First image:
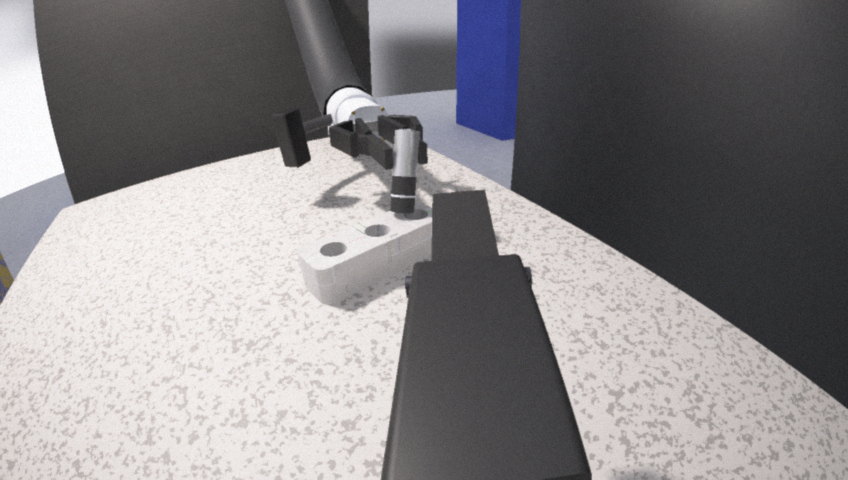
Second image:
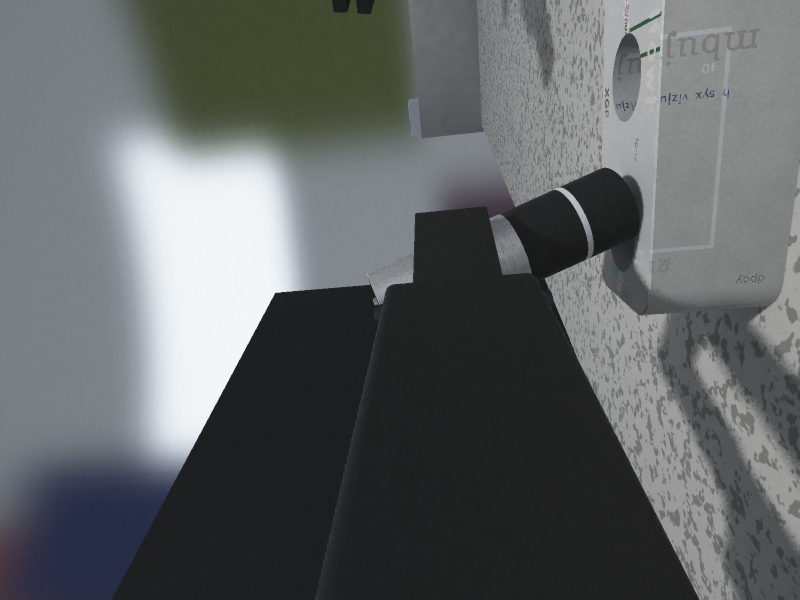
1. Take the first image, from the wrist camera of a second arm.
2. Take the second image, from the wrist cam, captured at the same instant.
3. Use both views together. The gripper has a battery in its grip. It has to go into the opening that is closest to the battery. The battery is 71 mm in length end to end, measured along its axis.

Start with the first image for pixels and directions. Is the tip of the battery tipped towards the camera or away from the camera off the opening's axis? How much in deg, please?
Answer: Towards, 19.8 deg
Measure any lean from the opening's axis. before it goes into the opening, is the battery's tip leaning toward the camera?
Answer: yes
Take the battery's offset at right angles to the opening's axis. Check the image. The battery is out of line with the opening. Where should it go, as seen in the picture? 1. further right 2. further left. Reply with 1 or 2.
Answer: 1
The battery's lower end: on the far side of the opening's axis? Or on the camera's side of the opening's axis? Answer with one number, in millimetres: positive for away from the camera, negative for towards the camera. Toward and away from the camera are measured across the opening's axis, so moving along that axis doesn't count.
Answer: -1.5
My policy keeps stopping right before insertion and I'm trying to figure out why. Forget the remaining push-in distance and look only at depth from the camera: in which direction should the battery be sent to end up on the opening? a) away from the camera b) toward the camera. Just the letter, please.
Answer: a
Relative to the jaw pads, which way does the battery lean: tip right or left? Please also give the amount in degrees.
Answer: Left, 11.8 deg
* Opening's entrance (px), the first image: (416, 214)
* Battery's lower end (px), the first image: (402, 211)
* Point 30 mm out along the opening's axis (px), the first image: (415, 182)
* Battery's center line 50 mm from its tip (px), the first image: (405, 154)
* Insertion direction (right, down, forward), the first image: [0.01, 0.86, 0.51]
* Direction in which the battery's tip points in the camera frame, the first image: [-0.07, 0.98, 0.18]
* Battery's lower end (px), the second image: (616, 203)
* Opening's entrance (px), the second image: (621, 235)
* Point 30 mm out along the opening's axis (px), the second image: (516, 244)
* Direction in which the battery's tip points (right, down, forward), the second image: [0.91, -0.41, 0.01]
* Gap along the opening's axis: 3.6 mm
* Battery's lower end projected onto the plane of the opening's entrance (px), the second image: (630, 202)
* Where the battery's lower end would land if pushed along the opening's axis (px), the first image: (402, 215)
